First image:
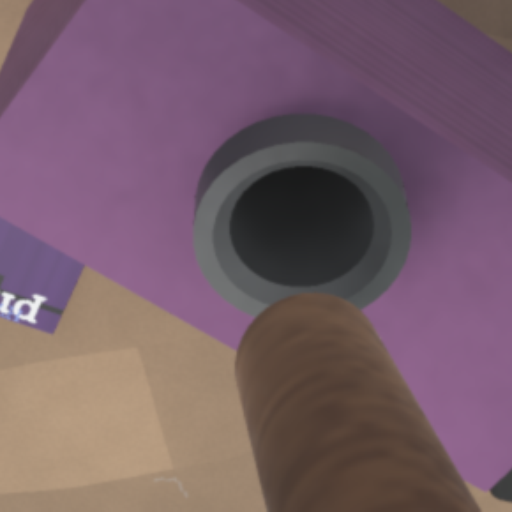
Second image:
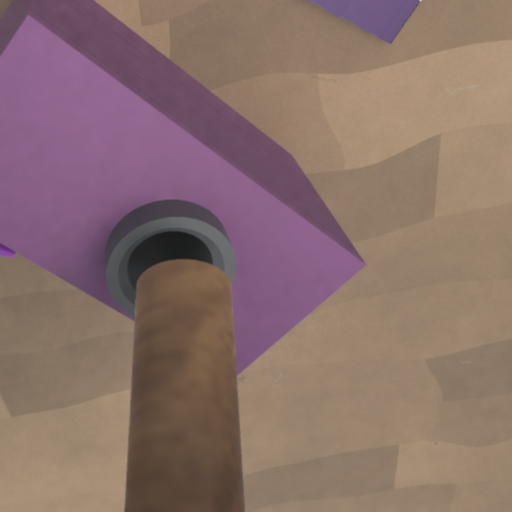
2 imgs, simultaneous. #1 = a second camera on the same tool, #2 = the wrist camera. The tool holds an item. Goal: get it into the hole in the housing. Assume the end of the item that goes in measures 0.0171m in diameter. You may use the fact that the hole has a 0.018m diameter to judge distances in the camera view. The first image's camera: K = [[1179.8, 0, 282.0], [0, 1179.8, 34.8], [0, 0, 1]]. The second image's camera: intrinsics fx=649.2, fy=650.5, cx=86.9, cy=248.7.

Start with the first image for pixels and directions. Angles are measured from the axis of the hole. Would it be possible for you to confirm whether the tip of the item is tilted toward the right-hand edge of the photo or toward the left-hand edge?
It is tilted toward the left-hand edge.
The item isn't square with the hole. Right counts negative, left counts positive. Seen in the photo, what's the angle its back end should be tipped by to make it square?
8°
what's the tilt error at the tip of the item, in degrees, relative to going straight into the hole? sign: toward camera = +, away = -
-17°
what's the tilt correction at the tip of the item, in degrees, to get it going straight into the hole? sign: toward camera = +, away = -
+17°
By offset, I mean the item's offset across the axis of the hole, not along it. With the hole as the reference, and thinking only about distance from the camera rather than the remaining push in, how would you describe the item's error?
Further from the camera than the target
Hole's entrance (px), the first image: [302, 237]
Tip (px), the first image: [309, 365]
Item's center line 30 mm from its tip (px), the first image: [362, 497]
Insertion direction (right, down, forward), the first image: [-0.02, -0.42, 0.91]
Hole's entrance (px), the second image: [171, 273]
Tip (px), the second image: [183, 288]
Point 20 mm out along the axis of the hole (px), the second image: [185, 336]
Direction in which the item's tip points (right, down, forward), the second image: [0.09, -0.77, 0.63]
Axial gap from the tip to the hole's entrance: 15 mm
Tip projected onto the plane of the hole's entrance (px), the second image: [172, 244]
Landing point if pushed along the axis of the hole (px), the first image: [304, 284]
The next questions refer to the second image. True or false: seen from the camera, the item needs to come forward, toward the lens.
False
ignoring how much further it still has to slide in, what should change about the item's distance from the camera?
make it farther
